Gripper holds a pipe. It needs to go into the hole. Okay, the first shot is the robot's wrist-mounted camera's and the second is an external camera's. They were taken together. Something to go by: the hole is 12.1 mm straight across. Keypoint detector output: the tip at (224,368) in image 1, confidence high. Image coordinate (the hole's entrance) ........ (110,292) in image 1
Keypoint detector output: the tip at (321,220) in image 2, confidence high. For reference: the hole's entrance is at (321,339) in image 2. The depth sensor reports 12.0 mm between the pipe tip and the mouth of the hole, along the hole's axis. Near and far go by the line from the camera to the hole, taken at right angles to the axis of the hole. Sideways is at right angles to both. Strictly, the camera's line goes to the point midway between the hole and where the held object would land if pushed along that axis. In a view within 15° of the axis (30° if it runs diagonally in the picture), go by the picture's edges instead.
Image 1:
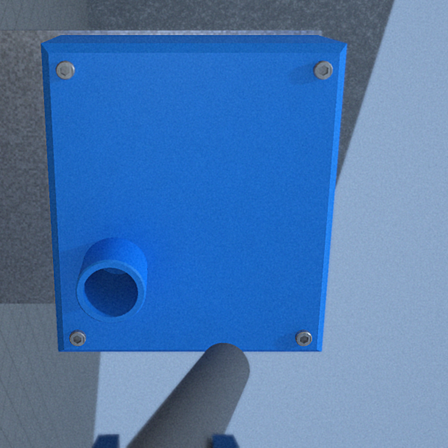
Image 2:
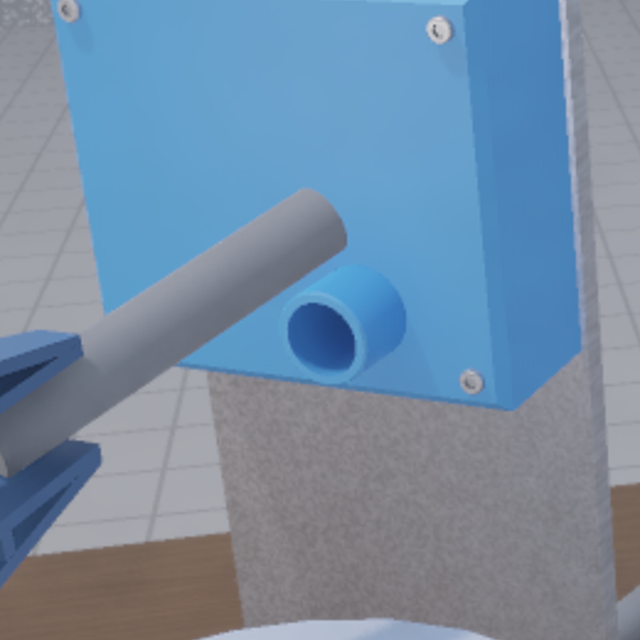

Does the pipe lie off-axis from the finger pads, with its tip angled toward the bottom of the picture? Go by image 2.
No

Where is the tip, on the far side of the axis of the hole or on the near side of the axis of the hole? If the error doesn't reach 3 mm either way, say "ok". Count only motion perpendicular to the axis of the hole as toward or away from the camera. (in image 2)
Near side

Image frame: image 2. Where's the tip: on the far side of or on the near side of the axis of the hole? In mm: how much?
Near side, 22 mm

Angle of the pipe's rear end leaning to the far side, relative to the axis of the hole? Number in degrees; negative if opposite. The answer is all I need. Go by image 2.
+25

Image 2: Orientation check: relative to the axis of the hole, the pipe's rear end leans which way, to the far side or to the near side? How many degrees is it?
Far side, 25°

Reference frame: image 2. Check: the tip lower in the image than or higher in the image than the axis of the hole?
Higher

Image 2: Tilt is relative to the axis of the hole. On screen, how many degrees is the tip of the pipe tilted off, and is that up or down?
2°, up
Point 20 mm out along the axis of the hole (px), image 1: (100,344)
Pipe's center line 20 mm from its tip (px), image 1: (206,398)
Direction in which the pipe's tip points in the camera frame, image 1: [0.25, 0.08, 0.96]
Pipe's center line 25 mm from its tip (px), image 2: (181,313)
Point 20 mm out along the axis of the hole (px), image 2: (247,391)
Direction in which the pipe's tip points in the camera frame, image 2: [0.64, -0.54, 0.55]
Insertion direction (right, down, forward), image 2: [0.36, -0.38, 0.85]
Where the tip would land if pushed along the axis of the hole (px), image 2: (365,194)
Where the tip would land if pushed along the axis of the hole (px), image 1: (219,335)

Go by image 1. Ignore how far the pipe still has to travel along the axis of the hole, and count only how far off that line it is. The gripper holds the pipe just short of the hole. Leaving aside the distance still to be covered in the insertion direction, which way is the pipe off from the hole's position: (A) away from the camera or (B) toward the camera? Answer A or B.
A

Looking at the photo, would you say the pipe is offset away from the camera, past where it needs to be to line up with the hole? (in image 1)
Yes
